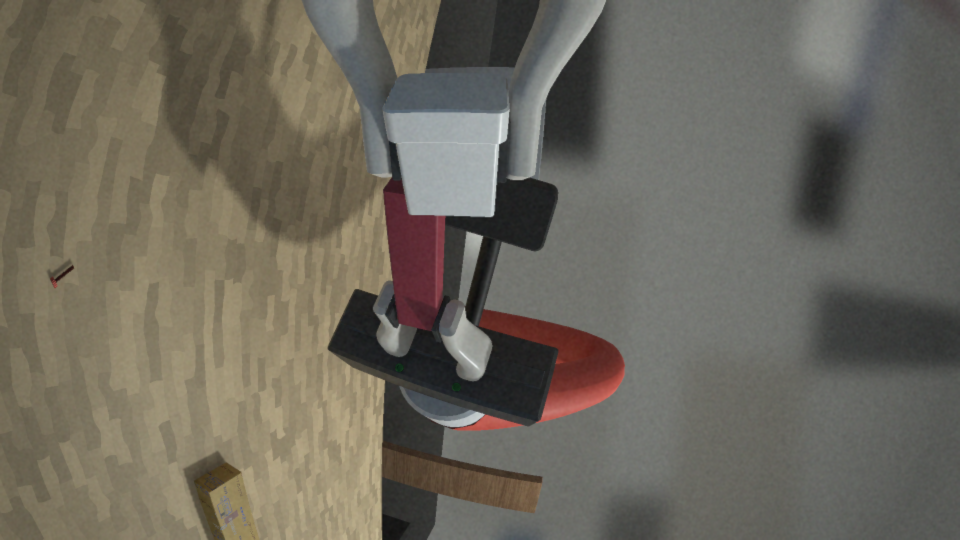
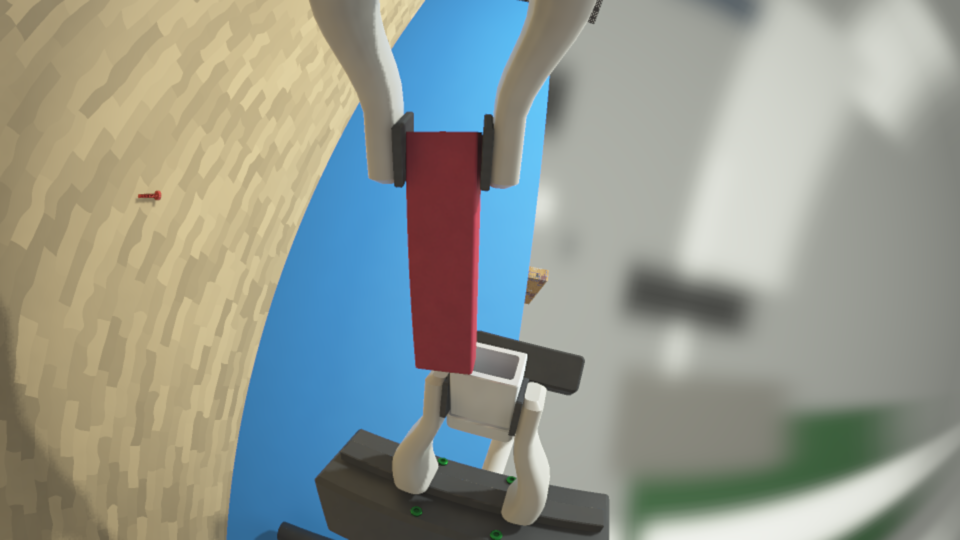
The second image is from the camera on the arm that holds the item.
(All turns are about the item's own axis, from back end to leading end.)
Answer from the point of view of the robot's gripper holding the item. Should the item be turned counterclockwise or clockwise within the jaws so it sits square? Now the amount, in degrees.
counterclockwise, 7 deg
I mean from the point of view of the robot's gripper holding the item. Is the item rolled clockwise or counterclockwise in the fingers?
clockwise
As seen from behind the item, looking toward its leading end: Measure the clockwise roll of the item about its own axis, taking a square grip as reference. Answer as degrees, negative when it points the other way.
7
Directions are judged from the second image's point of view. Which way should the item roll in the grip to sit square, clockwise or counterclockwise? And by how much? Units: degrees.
counterclockwise, 7 deg
